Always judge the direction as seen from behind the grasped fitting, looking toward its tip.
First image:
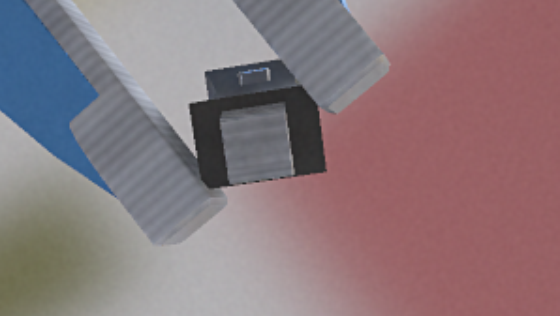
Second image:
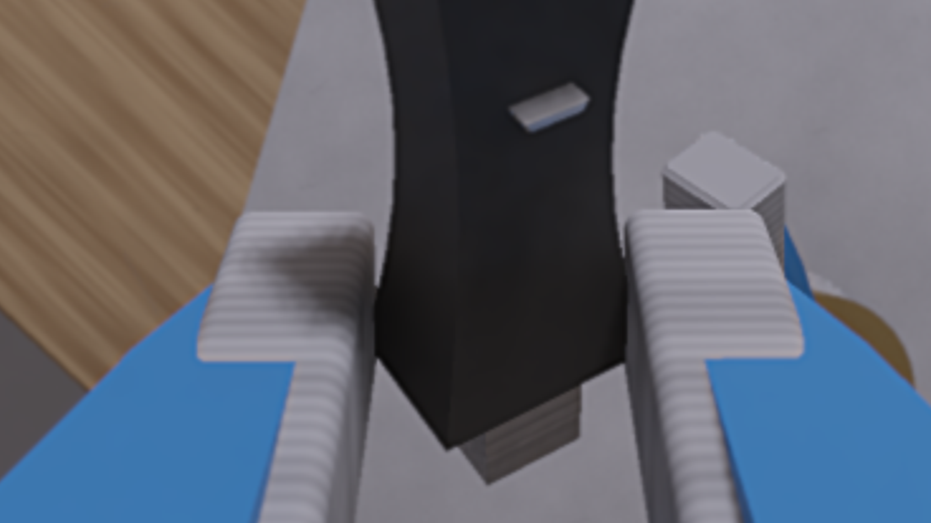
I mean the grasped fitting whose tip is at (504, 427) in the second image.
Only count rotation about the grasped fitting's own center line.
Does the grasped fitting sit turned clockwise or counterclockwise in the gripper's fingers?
Counterclockwise
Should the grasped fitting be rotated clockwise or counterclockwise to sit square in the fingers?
Clockwise
